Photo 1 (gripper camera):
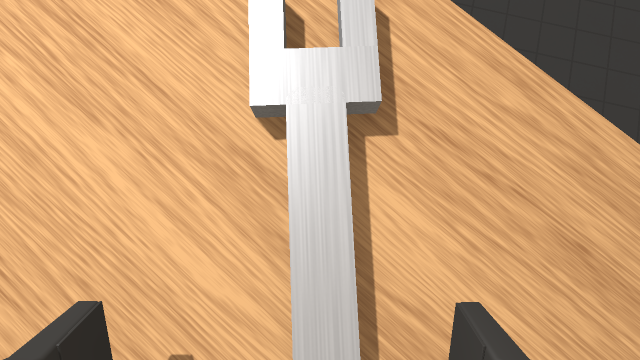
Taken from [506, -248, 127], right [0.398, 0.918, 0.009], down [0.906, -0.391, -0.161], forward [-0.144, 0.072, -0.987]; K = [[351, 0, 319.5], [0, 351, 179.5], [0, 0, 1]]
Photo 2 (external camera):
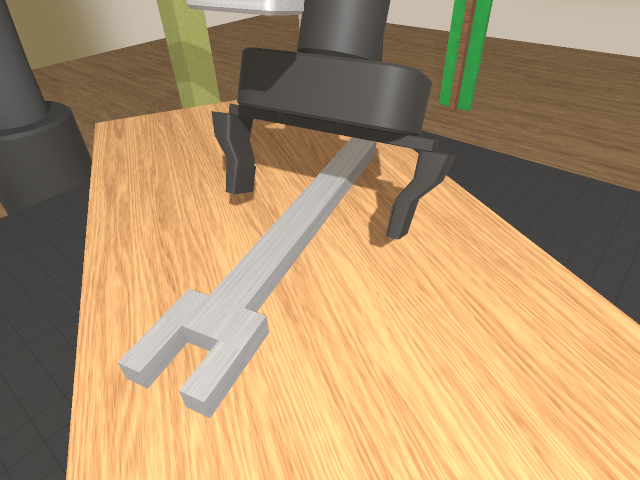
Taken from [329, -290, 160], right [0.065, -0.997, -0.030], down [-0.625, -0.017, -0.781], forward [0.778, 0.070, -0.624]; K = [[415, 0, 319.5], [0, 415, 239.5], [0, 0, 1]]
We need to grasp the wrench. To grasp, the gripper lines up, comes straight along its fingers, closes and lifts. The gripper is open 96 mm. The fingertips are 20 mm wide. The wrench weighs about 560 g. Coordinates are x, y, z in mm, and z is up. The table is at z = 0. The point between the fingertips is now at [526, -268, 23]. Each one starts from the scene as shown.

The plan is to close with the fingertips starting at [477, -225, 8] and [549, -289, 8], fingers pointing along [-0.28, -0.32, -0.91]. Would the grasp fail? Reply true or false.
true

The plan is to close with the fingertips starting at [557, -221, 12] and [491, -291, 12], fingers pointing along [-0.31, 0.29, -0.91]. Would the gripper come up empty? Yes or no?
Yes

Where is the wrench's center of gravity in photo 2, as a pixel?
[289, 235]

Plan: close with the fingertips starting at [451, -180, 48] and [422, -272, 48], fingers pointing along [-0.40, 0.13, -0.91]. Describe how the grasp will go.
The fingers miss it, and close on air.

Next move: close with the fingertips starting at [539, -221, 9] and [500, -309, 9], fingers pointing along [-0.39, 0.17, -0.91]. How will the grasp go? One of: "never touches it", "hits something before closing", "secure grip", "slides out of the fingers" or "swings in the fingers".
secure grip

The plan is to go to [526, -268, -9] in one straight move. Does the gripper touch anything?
Yes

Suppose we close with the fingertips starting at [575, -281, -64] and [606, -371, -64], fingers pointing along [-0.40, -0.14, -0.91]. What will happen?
A finger hits the wrench on the way in.

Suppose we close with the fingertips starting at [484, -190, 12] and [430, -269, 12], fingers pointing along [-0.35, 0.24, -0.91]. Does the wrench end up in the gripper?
No.

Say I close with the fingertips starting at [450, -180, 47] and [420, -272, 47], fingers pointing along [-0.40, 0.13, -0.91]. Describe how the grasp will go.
The fingers miss it, and close on air.

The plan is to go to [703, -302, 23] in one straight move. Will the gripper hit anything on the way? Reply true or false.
false

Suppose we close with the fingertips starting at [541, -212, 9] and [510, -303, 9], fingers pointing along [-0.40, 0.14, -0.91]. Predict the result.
It's held firmly, and lifts cleanly.

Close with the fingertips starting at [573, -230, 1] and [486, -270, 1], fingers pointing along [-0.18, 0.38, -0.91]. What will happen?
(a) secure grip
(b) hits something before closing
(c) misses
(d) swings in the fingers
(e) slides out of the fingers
b

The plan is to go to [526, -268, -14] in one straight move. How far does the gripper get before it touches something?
About 19 mm
